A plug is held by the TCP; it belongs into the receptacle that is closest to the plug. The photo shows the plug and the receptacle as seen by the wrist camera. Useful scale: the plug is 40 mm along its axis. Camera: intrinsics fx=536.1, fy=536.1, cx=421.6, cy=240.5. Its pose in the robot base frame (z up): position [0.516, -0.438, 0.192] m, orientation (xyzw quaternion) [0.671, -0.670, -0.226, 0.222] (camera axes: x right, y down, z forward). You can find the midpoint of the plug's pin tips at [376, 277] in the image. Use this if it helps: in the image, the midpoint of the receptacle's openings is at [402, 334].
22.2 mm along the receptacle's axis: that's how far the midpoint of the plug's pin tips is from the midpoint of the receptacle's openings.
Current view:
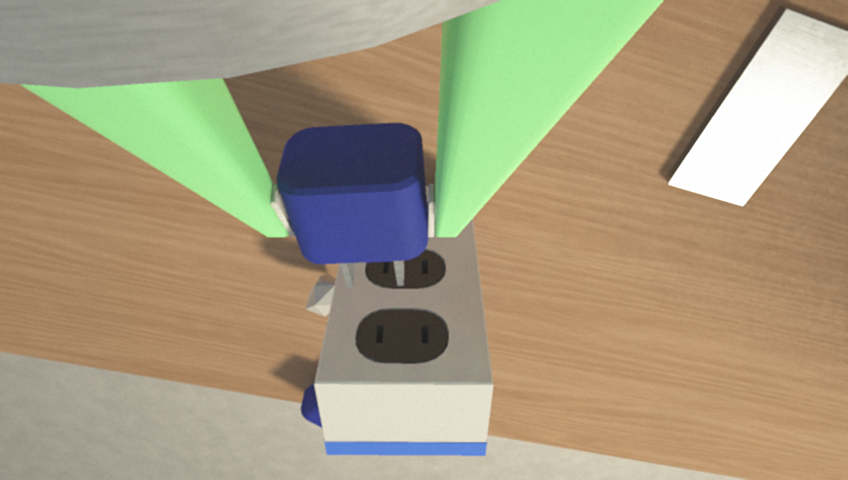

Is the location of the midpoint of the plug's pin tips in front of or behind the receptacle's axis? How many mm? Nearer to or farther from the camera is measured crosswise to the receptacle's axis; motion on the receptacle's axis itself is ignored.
0.8 mm in front

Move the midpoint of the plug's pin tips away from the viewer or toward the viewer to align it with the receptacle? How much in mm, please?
0.8 mm away

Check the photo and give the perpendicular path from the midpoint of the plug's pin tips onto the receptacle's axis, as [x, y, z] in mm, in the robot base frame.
[0.0, -6.1, -1.4]

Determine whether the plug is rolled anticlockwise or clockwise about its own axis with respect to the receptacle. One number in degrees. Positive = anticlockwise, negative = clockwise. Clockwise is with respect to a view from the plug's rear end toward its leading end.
0

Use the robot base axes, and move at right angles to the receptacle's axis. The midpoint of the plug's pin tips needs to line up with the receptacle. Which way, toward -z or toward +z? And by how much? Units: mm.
1.4 mm -z

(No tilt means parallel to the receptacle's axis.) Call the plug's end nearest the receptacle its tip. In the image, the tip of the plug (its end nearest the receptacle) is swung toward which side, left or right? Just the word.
right

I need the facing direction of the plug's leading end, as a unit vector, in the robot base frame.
[-0.98, -0.06, -0.20]

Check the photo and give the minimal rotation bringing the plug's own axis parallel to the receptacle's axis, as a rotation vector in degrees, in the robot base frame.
[0, 11, -4]

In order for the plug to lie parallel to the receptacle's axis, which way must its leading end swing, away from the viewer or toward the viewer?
toward

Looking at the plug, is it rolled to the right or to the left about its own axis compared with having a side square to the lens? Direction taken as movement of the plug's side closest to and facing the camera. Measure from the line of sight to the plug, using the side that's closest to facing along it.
left

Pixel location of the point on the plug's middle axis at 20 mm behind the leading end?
[364, 223]

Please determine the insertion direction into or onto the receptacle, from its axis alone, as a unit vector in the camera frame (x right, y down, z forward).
[0.00, 0.80, 0.60]

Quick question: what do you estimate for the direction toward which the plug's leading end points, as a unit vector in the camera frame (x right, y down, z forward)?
[0.06, 0.66, 0.75]

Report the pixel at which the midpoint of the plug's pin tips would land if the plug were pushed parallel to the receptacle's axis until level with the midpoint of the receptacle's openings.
[380, 337]

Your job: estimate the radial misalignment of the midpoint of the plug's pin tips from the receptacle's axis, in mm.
6.3
